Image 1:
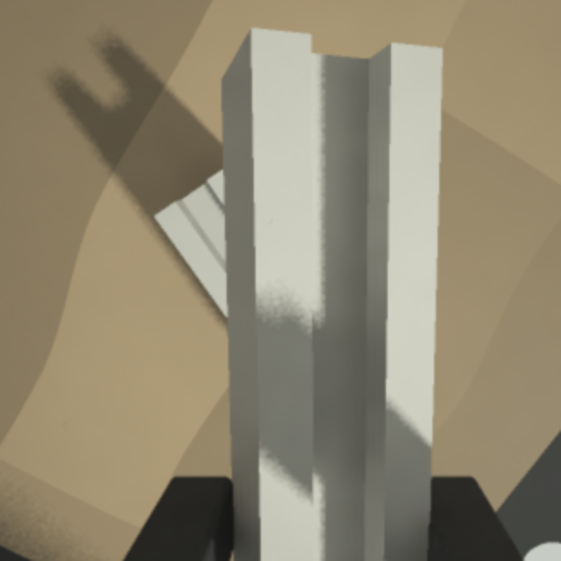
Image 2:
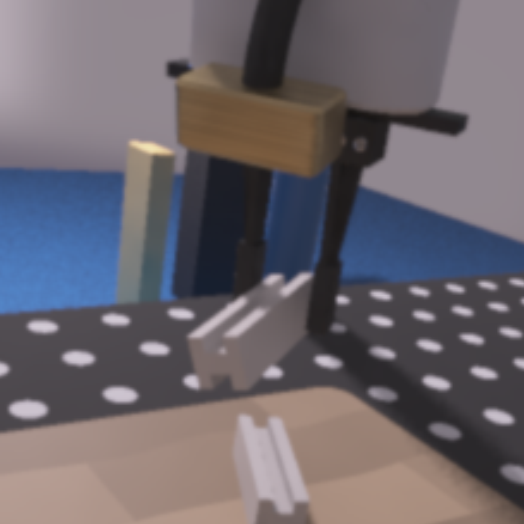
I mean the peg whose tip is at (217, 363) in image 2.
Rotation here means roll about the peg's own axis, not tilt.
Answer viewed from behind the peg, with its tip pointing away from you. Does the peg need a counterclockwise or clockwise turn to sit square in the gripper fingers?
Counterclockwise

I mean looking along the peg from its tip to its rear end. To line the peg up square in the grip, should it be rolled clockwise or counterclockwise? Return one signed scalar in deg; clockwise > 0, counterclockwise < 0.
18

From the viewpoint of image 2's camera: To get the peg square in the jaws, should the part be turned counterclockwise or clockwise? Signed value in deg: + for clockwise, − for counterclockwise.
18

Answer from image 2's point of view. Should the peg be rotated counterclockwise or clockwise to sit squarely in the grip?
Clockwise

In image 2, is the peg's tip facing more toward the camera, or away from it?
Toward
